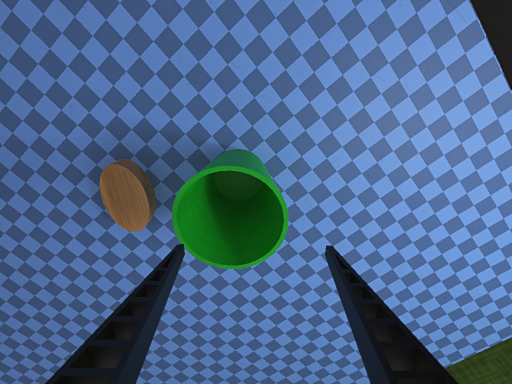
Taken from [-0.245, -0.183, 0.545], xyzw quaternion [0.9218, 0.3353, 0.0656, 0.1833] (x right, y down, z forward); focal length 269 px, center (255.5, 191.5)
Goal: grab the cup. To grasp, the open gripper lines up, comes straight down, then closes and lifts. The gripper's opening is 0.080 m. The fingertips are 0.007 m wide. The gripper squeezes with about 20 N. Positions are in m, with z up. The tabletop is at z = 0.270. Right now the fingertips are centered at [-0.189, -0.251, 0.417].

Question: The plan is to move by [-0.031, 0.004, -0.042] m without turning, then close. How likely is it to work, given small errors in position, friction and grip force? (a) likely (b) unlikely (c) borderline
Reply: b

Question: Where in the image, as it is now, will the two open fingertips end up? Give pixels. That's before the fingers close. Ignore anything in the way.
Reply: [164, 185] and [282, 186]

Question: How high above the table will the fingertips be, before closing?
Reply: 0.105 m
